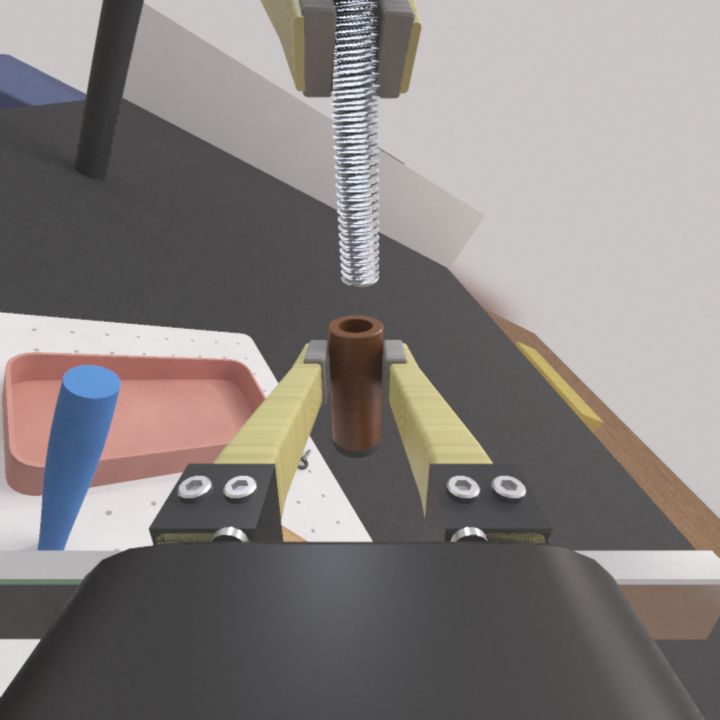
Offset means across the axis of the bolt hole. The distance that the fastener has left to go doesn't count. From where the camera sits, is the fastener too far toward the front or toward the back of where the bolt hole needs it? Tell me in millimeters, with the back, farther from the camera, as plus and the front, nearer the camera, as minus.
-8.4 mm
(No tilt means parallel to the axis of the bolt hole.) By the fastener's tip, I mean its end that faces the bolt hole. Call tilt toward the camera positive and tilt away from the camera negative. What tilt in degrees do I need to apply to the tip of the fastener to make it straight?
+11°
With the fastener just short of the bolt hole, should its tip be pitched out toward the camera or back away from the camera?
Out toward the camera
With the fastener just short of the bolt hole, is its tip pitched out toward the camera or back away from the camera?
Back away from the camera
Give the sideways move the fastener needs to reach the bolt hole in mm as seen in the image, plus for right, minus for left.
-1.7 mm
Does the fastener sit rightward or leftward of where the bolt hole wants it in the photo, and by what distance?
Rightward, 1.7 mm
